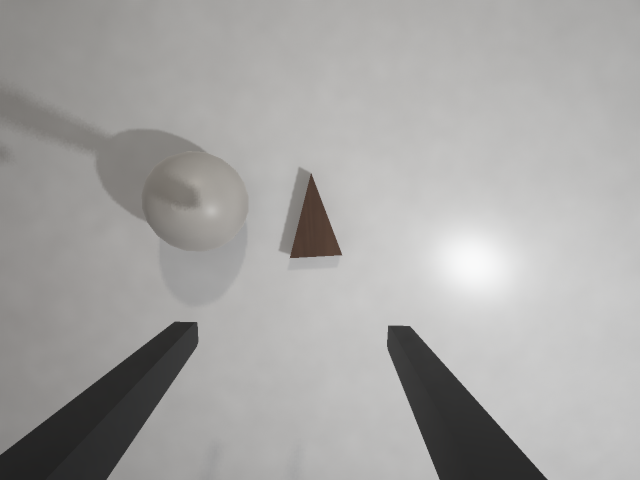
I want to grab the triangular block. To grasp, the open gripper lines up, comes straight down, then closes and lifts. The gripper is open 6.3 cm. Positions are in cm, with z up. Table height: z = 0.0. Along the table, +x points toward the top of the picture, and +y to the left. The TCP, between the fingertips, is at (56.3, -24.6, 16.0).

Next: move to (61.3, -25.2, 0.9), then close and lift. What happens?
It's held firmly, and lifts cleanly.
